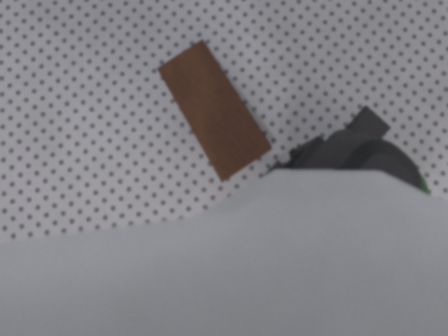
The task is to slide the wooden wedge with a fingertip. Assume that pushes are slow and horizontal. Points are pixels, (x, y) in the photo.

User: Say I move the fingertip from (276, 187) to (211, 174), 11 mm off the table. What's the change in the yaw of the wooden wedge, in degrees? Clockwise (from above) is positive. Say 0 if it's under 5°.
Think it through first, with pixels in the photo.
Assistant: In the photo, it goes mostly left.
The center of mass is at (221, 120).
The push's line passes below the center of mass.
Pushing left, below the center of mass, turns it clockwise.
Answer: 24
